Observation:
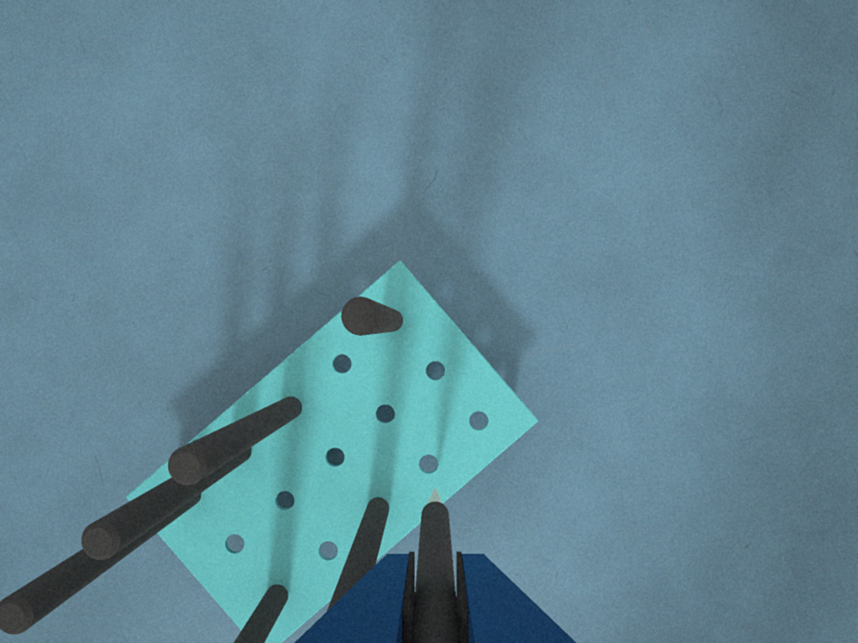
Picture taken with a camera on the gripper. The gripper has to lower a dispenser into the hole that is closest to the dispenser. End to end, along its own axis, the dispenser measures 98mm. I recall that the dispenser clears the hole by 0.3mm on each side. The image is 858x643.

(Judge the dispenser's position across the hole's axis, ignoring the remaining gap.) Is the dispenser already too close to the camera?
No
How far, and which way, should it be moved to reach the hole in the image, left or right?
2.4 mm left
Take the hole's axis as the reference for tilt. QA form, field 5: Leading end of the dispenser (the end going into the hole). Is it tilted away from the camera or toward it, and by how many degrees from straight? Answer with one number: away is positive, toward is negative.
2.8°
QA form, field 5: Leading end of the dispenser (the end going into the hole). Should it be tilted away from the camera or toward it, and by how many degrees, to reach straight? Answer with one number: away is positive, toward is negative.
-2.8°
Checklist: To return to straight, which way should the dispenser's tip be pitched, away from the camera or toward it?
The tip should be pitched 2.8° toward the camera.
